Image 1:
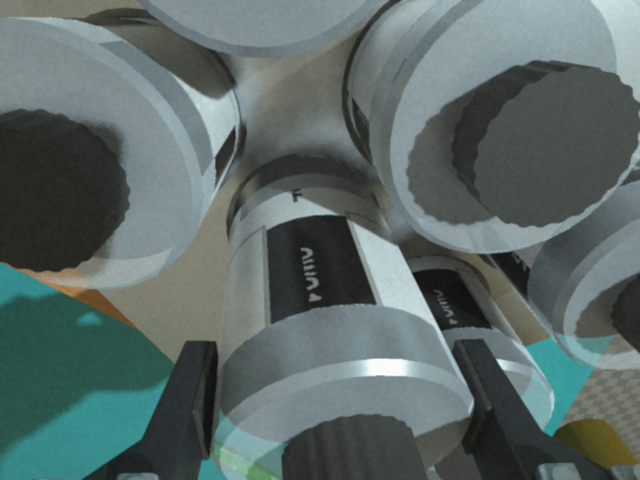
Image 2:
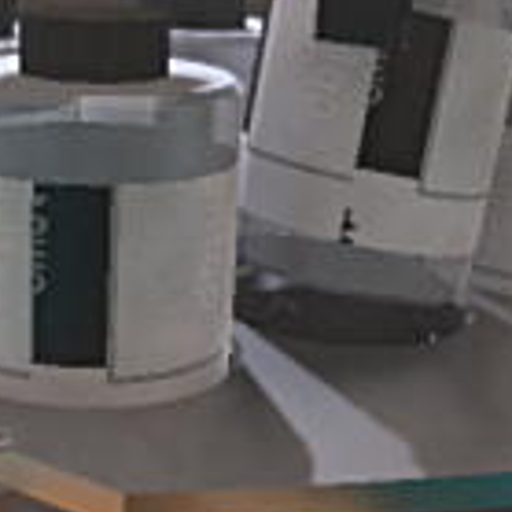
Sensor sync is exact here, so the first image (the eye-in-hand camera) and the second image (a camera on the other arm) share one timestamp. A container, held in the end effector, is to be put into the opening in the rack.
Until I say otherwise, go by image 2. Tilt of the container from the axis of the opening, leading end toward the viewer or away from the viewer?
toward

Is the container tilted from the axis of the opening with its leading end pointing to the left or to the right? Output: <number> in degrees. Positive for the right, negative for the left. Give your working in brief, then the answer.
Leading end at (342, 267)
30 mm back along its center line: (368, 144)
If it were straight, that would be at (352, 144)
The difference has a component of 16.0 px to the right
At about 4.27 px/mm, that's 16.0 / 4.27 = 3.7 mm
Its rear end leans asin(3.7 / 30) = 7° that way, so its leading end points to the left
=> -7
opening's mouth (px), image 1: (307, 231)
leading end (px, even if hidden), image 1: (307, 240)
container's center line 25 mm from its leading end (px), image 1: (316, 284)
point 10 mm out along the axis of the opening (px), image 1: (308, 244)
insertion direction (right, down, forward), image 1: [-0.04, -0.50, 0.86]
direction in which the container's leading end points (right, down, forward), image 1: [-0.14, -0.59, 0.79]
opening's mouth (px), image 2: (340, 298)
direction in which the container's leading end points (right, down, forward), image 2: [-0.17, 0.95, 0.26]
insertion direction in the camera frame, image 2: [-0.04, 0.95, 0.32]
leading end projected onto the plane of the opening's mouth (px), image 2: (339, 297)
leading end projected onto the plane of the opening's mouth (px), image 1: (307, 231)
